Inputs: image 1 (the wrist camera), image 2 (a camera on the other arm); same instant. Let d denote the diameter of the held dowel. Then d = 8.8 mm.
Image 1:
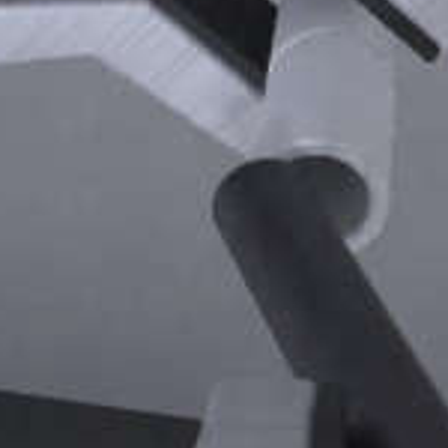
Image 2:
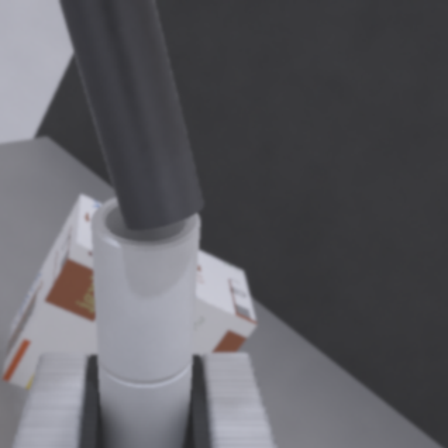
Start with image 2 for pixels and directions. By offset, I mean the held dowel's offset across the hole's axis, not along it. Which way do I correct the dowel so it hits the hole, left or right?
left

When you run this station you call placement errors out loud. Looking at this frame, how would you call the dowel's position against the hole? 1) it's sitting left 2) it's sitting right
2

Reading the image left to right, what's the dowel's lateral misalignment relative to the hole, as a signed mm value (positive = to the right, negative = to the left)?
+2.0 mm

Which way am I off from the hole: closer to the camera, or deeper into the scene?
Closer to the camera.

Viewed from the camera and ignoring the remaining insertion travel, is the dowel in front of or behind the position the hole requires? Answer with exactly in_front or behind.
in_front

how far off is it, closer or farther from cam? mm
closer, 4.6 mm

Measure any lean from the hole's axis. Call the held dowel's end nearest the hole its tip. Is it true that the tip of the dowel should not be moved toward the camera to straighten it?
Yes

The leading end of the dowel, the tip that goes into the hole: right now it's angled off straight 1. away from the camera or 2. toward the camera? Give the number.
2

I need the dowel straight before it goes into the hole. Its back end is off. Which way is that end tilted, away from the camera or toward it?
Away from the camera.

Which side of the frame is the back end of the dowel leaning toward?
Left

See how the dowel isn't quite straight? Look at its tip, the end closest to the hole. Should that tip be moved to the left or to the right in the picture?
Left

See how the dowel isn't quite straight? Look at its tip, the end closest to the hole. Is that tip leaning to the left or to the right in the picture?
Right
